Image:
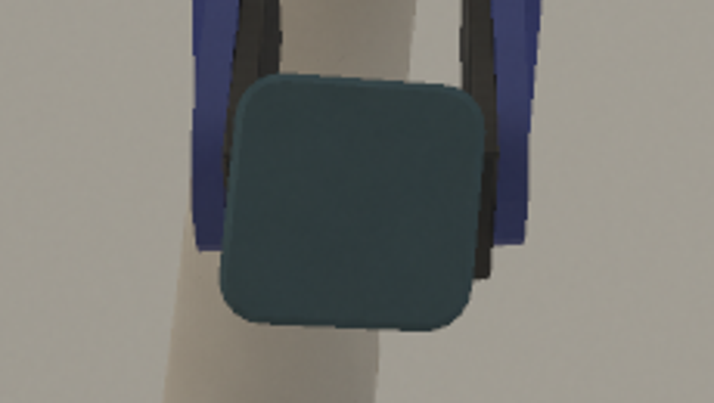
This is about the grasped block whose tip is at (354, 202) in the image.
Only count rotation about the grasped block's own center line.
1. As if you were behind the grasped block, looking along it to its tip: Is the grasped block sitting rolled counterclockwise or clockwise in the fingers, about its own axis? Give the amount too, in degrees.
counterclockwise, 4°
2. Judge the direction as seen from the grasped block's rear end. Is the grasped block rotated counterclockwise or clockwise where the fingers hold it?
counterclockwise
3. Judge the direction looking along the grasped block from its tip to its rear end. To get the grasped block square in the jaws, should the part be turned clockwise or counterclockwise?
counterclockwise
